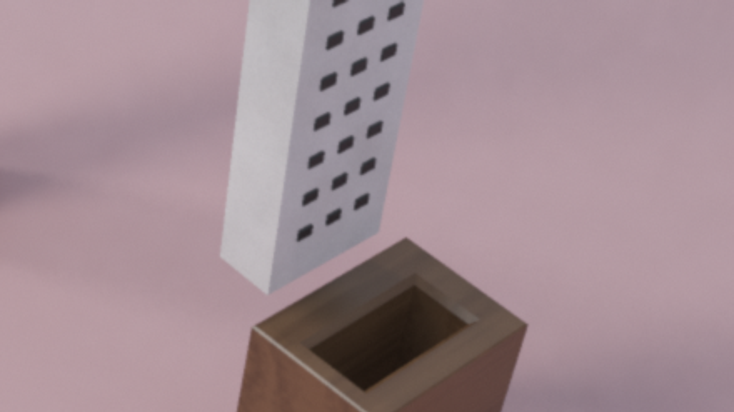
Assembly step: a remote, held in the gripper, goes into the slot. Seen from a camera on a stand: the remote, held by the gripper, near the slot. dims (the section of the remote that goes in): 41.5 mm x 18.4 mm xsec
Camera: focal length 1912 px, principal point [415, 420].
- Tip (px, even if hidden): [300, 246]
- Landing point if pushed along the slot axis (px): [293, 281]
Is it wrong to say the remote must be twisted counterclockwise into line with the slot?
No
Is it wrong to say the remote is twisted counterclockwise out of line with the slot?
Yes
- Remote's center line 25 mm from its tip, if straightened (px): [314, 172]
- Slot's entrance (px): [391, 331]
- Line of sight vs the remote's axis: 49°
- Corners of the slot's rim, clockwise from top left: [309, 343], [415, 279], [470, 318], [365, 386]
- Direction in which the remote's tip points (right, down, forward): [-0.16, 0.68, 0.72]
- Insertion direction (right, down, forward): [-0.19, 0.70, 0.69]
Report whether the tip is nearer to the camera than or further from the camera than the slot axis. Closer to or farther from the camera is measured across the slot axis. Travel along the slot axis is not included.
Further
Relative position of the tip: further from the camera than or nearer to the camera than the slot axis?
Further
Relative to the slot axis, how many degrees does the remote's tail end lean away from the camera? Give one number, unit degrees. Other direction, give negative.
-2
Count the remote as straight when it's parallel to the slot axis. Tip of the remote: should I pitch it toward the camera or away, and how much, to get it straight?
Toward, 2°
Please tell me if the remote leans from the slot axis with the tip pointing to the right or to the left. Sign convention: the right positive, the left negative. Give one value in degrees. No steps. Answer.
2
